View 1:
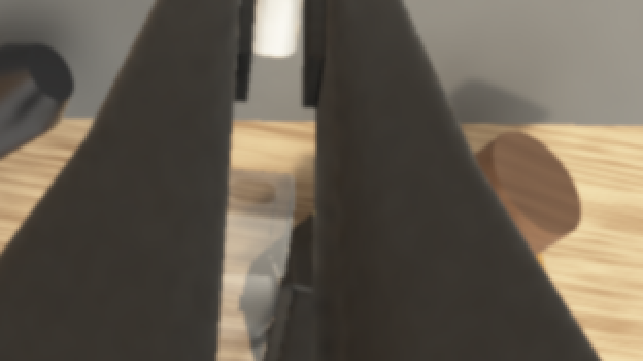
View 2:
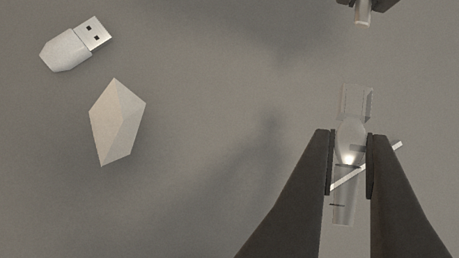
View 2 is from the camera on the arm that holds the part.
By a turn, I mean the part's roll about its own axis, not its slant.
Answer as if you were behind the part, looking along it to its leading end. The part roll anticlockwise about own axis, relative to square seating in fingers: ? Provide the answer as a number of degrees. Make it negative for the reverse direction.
-10.4
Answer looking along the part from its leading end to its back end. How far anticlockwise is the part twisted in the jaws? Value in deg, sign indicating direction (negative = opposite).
10.4
